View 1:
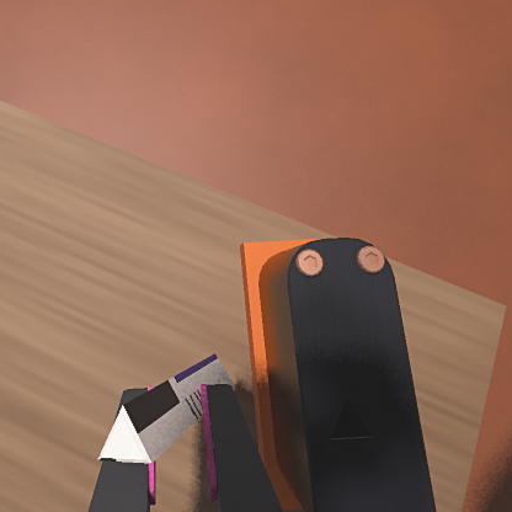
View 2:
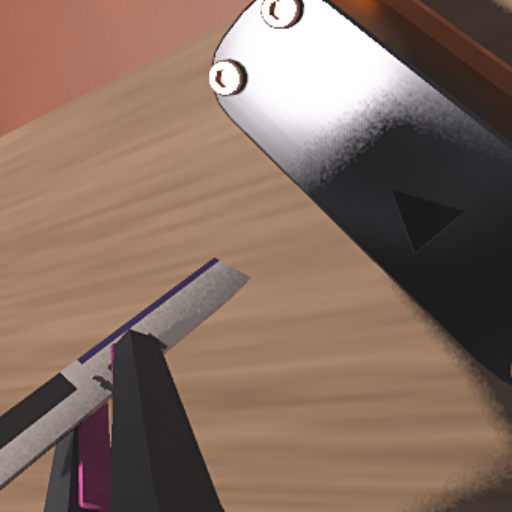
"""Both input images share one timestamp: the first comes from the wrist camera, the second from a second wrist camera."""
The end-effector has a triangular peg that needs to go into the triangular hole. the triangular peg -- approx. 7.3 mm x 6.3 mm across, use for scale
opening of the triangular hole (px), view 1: (350, 424)
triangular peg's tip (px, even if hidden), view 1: (217, 373)
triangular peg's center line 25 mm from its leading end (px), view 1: (185, 397)
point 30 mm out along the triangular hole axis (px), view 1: (415, 472)
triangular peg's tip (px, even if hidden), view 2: (233, 276)
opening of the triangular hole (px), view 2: (422, 218)
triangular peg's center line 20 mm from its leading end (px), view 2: (151, 342)
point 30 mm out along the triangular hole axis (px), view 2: (364, 290)
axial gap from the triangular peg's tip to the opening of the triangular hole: 2.3 mm
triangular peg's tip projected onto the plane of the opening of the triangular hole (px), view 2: (239, 271)
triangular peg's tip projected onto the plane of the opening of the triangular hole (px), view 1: (216, 372)
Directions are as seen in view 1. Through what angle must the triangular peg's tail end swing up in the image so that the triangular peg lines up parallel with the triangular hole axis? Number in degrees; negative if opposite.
1
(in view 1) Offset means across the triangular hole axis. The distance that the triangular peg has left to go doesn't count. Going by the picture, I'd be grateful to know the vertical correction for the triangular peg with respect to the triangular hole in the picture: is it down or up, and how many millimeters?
Down, 10.3 mm
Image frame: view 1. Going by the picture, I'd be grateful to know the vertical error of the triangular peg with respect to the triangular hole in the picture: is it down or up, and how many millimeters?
Up, 10.3 mm
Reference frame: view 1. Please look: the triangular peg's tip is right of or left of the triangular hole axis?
left
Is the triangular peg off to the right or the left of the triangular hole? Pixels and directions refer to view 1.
It's off to the left.
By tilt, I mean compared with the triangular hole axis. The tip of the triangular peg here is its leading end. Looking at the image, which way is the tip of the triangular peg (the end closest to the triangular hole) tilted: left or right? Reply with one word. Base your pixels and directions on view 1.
right
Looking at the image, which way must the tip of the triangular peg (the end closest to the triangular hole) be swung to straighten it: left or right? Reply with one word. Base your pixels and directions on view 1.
left
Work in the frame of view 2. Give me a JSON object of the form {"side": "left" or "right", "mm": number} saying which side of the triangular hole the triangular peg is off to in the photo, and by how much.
{"side": "left", "mm": 27.1}
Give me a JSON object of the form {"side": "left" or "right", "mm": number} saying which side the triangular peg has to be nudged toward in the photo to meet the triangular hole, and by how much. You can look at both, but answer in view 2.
{"side": "right", "mm": 27.1}
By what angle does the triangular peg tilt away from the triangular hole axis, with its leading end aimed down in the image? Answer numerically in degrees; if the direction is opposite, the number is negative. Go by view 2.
-13
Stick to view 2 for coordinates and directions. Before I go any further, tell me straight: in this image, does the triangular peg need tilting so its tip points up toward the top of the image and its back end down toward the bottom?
No
